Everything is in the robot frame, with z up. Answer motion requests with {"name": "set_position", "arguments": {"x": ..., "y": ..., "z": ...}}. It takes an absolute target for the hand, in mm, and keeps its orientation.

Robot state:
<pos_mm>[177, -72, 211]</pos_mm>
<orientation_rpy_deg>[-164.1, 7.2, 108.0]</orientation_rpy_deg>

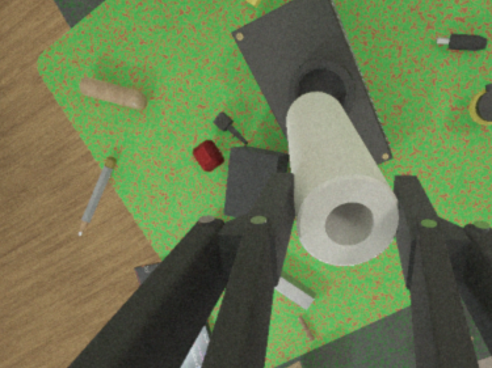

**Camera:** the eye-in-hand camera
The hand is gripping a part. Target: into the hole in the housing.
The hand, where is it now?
[177, -72, 211]
